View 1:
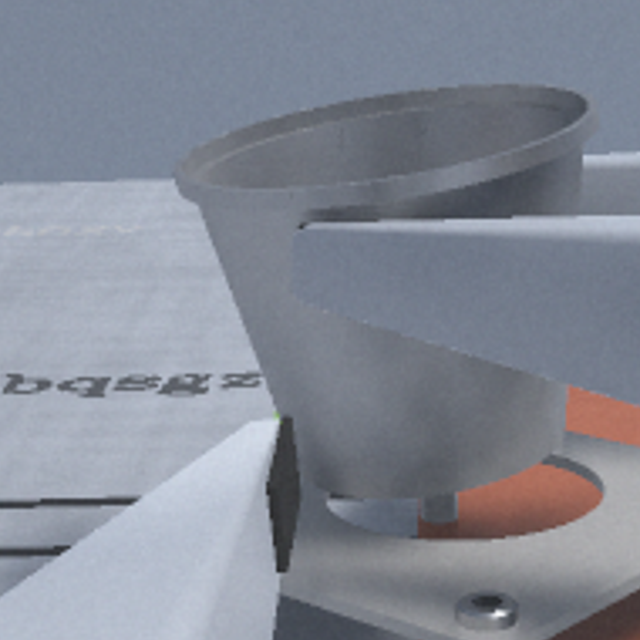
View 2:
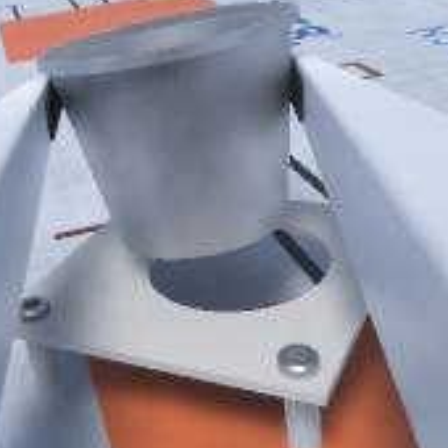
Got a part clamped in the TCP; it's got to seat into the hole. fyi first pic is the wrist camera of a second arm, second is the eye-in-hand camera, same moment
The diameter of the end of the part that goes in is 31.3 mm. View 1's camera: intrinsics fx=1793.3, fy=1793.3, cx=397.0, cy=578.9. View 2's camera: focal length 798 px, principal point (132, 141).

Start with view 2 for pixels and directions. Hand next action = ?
Tilt the part's rear end 4° right and 6° towards the camera, pivoting on its lower end. Move the part 5.3 mm right and 2.5 mm towards the camera. Then slide it straight in.

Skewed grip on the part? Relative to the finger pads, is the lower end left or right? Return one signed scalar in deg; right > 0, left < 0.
7
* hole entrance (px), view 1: (464, 489)
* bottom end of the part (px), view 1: (431, 444)
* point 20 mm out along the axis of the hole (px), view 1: (461, 327)
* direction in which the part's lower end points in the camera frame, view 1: [0.15, 0.89, 0.42]
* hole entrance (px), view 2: (237, 261)
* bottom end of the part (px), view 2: (203, 222)
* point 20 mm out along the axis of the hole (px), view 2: (226, 161)
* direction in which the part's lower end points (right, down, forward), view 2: [0.21, 0.95, 0.24]
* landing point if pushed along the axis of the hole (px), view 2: (207, 257)
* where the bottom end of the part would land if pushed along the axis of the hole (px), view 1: (432, 503)
